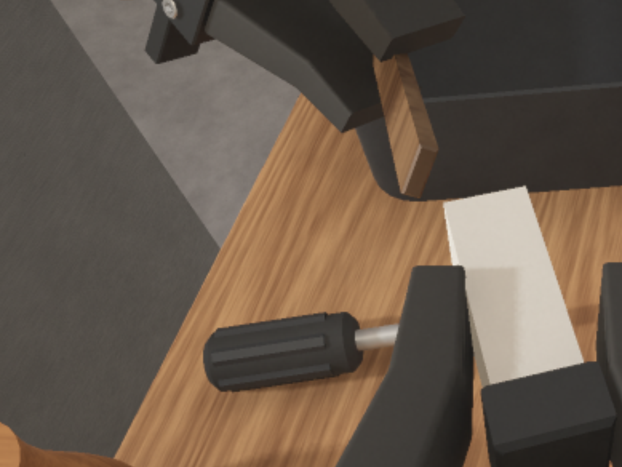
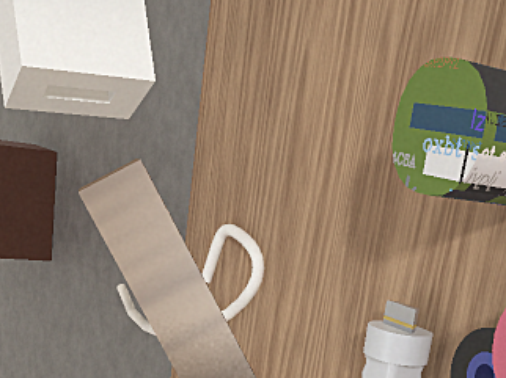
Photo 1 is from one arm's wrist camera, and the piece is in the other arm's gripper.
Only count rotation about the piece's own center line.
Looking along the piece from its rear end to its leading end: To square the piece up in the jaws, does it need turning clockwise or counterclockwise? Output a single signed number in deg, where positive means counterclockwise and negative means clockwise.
3.7

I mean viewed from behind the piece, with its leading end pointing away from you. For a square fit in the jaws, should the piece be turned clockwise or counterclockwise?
Counterclockwise
